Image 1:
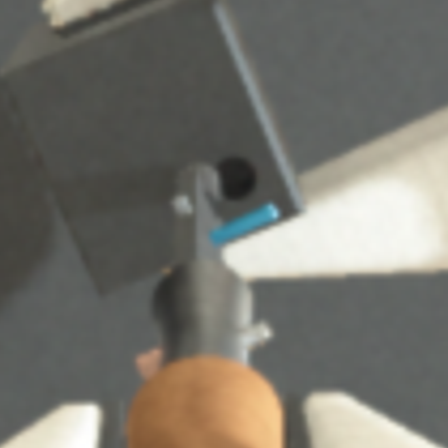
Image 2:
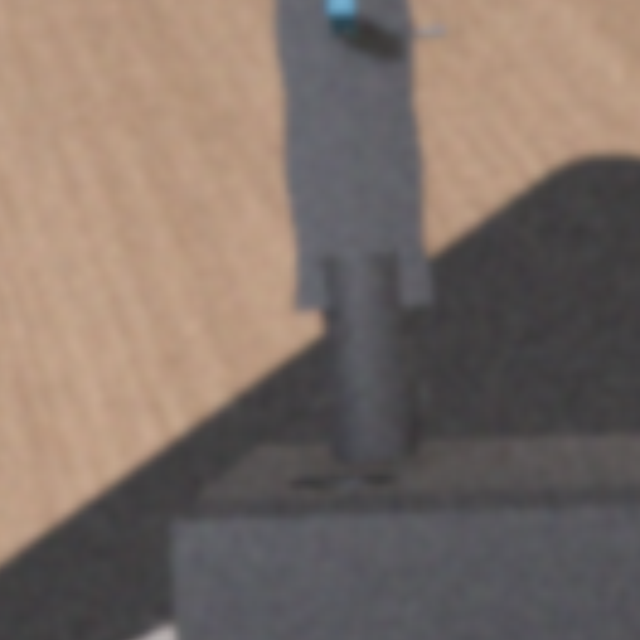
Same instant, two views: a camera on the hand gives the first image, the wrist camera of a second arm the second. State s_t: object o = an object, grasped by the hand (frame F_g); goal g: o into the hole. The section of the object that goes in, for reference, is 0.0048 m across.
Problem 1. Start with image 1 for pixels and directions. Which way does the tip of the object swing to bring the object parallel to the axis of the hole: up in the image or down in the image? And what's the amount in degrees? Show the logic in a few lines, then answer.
Tip at (199, 181)
50 mm back along its center line: (202, 336)
If it were straight, that would be at (203, 312)
The difference has a component of 24.6 px down in the image
At about 10.41 px/mm, that's 24.6 / 10.41 = 2.4 mm
Its back end leans asin(2.4 / 50) = 3° that way, so its tip points up in the image
=> 3 deg down
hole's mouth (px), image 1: (233, 179)
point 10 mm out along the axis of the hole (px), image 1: (236, 199)
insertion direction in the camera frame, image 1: [-0.08, -0.23, 0.97]
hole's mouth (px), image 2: (342, 481)
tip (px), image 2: (375, 457)
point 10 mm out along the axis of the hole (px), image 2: (336, 294)
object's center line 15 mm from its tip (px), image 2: (356, 187)
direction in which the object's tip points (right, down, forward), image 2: [0.07, 1.00, 0.02]
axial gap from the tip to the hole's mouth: 0.8 mm
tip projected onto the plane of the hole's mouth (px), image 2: (376, 471)
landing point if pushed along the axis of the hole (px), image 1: (198, 180)
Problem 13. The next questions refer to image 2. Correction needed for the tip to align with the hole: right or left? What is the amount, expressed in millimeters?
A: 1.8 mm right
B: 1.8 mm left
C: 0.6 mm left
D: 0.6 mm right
B
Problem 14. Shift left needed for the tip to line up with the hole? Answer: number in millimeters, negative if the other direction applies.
1.8
